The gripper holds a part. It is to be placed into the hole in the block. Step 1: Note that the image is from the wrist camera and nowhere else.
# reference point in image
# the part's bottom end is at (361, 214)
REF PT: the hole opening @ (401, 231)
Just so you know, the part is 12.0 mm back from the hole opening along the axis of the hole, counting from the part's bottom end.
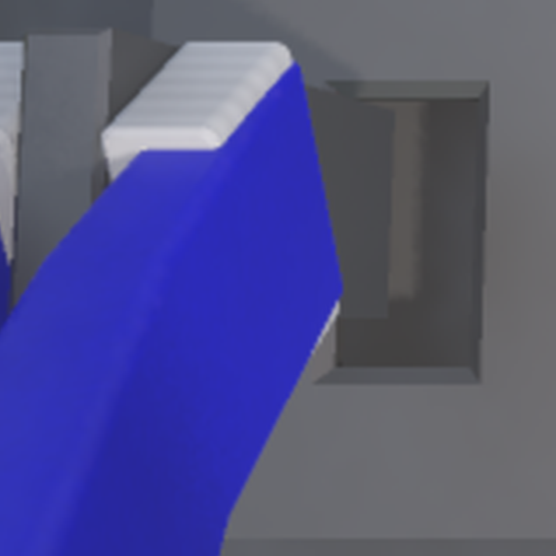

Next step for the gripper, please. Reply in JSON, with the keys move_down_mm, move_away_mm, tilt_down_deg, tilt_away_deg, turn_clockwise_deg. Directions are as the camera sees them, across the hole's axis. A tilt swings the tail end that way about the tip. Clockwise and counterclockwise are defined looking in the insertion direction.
{"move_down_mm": 1.1, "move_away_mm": -0.1, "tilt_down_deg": 0, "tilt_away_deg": 0, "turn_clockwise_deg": 0}
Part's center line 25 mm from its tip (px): (260, 199)
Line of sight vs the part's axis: 20 degrees
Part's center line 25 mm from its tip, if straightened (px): (260, 199)
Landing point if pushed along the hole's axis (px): (402, 220)
